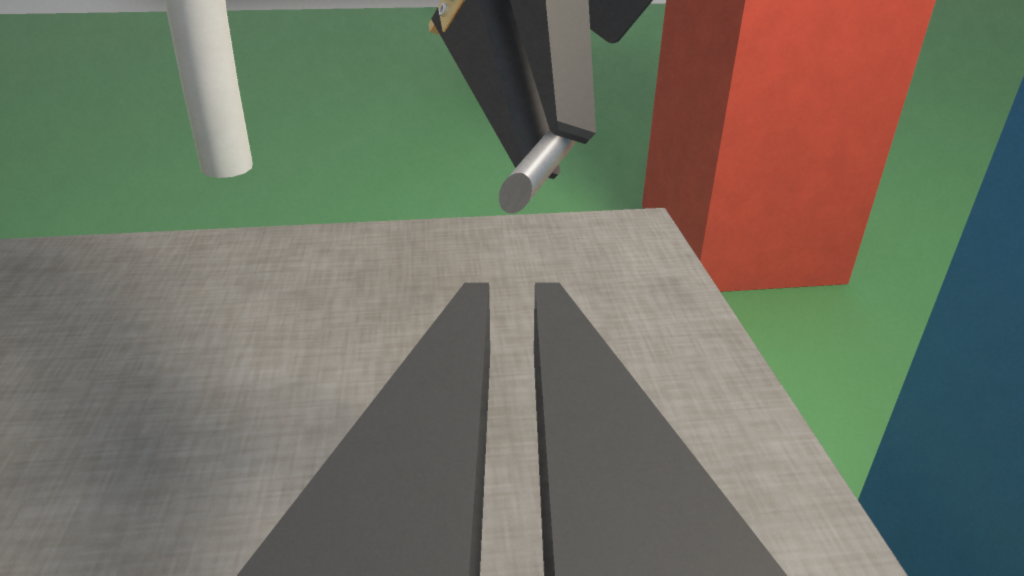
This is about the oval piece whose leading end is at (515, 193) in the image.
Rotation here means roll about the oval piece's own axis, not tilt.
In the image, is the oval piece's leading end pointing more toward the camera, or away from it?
Toward
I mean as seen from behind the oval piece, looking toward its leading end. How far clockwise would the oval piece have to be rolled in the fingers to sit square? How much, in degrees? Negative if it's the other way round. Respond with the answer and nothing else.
-9
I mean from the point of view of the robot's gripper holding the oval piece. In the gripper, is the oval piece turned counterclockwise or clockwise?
Clockwise
